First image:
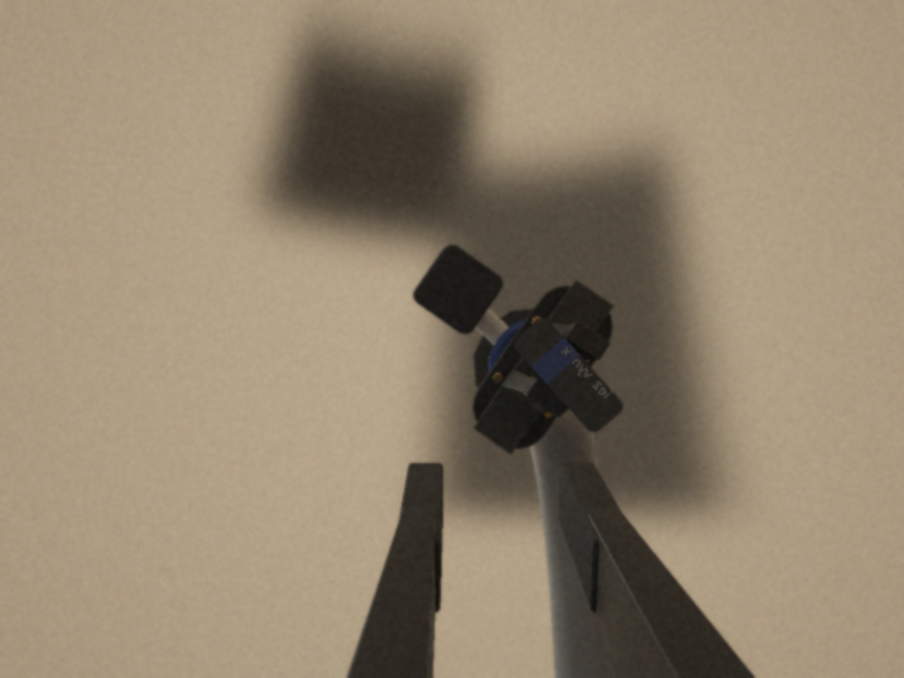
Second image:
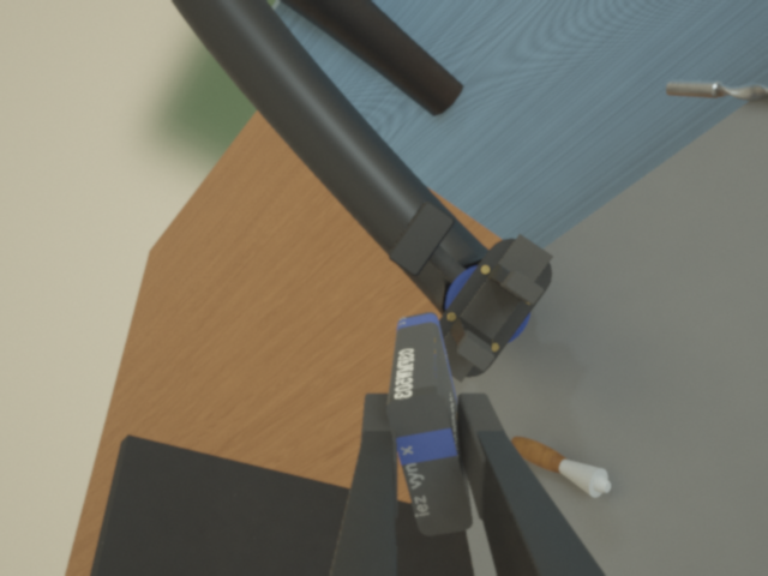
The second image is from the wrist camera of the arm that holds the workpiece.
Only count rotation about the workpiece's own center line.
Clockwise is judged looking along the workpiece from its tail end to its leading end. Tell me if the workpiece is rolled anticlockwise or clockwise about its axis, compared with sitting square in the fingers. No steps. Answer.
anticlockwise
